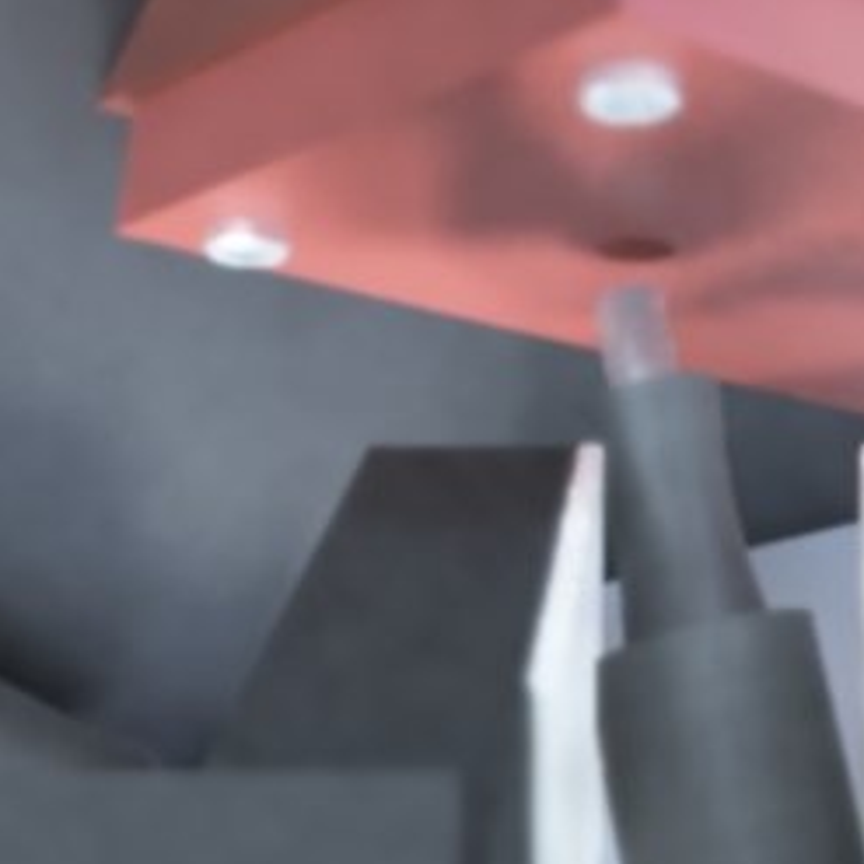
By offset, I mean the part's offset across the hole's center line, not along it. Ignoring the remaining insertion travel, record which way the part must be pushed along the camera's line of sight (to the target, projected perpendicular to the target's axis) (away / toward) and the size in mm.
Toward, 1.6 mm

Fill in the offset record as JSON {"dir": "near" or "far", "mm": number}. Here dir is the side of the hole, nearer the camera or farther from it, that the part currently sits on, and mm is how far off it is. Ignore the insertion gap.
{"dir": "far", "mm": 1.6}

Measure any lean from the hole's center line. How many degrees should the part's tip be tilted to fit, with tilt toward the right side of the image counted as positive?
13.1°

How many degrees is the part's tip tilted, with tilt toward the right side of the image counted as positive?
-13.1°
